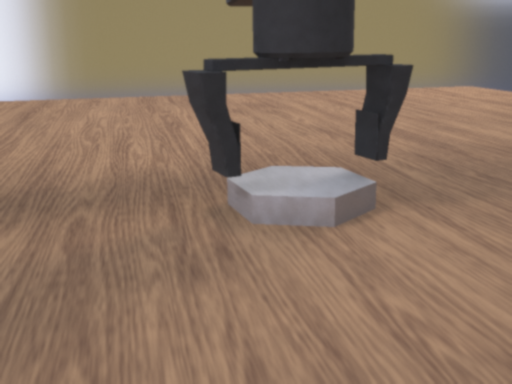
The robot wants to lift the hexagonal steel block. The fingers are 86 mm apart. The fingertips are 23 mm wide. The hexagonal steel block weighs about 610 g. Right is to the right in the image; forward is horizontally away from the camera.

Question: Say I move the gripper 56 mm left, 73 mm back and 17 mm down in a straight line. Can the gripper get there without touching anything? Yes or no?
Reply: No
